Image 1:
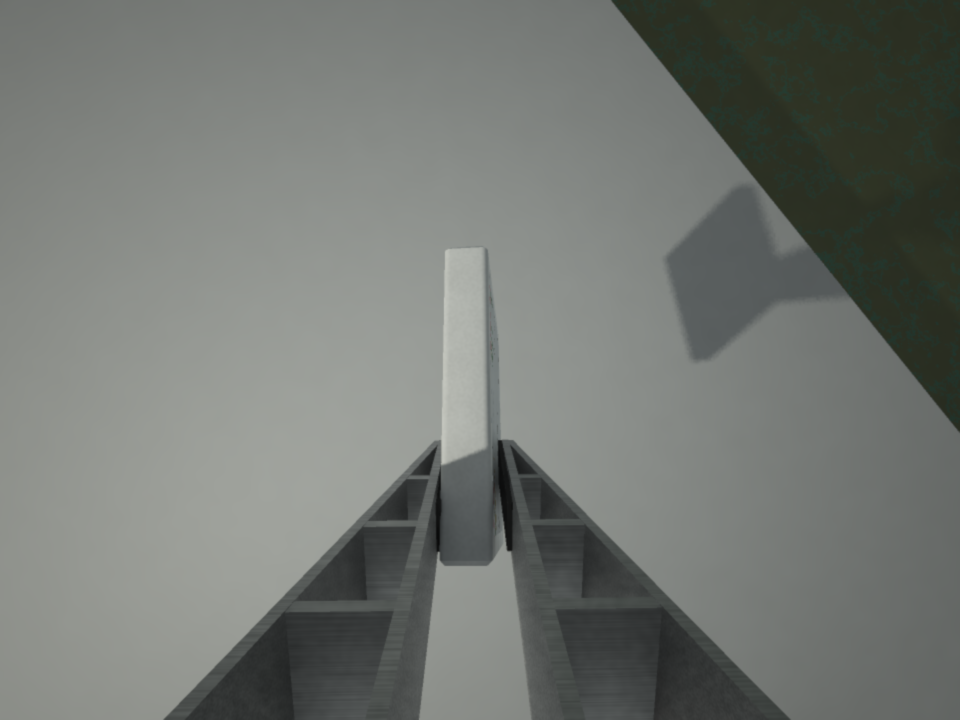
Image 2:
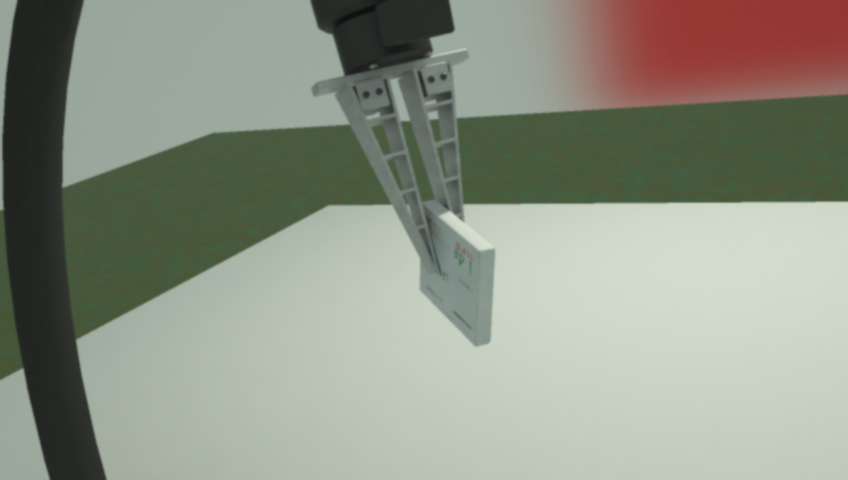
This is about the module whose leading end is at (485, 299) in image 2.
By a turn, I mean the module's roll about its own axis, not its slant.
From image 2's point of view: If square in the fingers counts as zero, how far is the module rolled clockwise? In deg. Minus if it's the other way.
6
